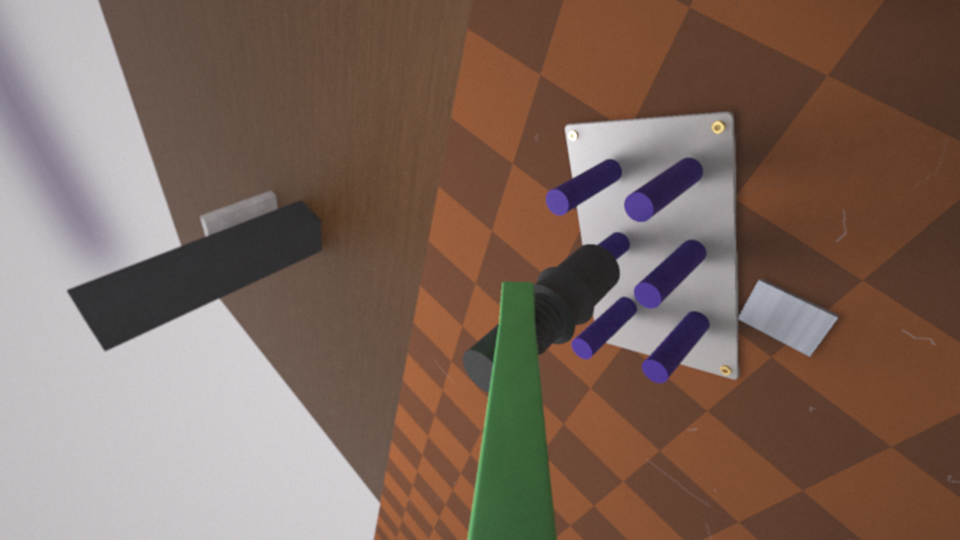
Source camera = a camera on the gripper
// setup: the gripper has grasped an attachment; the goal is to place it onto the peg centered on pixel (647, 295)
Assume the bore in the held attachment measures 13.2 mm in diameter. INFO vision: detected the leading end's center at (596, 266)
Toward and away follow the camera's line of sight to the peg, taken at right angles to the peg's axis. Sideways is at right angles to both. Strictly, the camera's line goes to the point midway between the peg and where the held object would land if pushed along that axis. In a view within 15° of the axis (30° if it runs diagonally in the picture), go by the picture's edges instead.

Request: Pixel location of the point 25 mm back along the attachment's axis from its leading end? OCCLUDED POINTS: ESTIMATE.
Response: (563, 297)

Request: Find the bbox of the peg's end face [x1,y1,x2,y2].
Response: [633, 282, 661, 308]

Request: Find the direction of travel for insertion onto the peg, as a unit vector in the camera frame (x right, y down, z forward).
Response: [0.68, -0.43, 0.59]

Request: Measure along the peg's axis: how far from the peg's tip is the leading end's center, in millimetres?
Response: 14.5 mm

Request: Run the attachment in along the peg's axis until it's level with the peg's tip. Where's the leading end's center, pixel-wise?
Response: (615, 251)

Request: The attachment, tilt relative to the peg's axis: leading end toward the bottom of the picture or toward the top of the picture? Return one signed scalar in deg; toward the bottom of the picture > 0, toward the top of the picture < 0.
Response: -3
